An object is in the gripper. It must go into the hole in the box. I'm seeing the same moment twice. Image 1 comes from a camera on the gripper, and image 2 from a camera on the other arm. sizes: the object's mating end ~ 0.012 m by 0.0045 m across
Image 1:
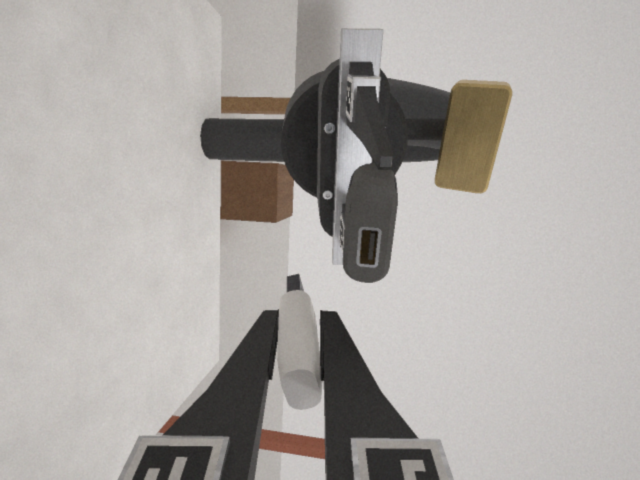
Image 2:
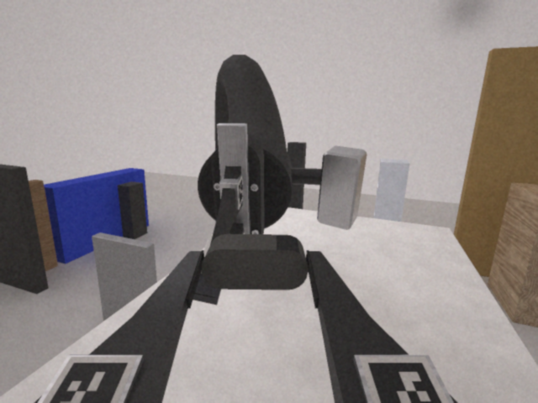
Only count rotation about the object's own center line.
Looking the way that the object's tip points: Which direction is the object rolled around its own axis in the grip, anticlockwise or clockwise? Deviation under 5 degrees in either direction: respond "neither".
Anticlockwise
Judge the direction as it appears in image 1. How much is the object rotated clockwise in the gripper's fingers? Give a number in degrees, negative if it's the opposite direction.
-13
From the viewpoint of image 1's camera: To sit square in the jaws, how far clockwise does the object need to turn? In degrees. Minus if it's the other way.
13
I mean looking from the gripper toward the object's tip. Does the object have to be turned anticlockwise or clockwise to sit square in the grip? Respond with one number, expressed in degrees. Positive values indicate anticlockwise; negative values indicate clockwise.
-13
